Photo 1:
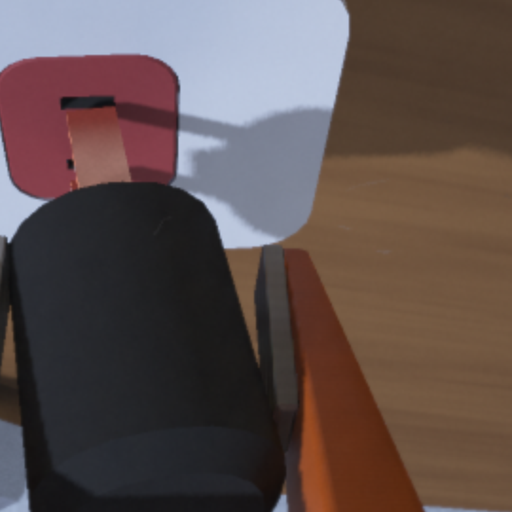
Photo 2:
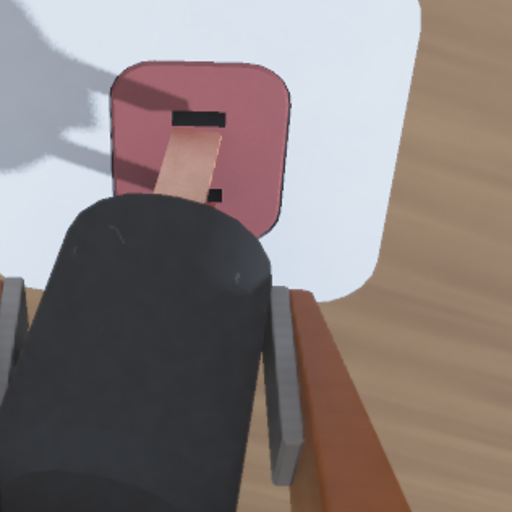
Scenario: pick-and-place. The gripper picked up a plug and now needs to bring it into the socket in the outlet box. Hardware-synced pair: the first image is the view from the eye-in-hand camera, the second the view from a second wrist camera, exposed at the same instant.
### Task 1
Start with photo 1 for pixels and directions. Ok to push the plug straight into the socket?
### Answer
No. Tilt the plug's tail end 7 degrees left and 7 degrees farther from the camera, pivoting on its tip. Then push it straight in.
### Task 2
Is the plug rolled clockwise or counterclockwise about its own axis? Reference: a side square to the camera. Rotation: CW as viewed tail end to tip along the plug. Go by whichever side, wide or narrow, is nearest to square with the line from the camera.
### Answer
clockwise
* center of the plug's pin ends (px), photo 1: (91, 146)
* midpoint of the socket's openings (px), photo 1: (90, 134)
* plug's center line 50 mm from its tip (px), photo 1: (156, 491)
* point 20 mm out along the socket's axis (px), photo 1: (90, 257)
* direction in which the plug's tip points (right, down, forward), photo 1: [-0.15, -0.71, 0.69]
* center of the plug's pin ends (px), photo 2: (195, 168)
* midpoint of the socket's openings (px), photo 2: (197, 158)
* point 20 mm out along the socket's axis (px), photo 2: (191, 251)
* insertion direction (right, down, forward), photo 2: [0.09, -0.62, 0.78]
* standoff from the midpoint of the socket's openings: 2.4 mm
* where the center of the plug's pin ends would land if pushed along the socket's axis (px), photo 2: (196, 158)
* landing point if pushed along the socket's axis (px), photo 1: (91, 133)
